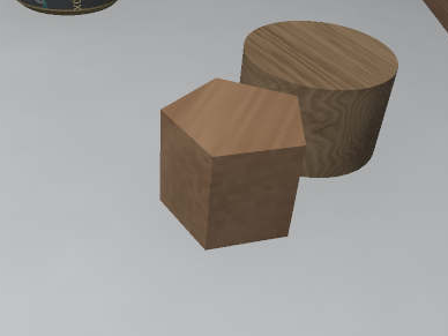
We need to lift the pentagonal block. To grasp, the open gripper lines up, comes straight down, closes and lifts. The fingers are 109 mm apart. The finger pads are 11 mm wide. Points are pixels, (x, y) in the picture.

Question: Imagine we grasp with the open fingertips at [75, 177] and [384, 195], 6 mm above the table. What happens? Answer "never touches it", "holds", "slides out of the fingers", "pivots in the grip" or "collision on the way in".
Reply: holds
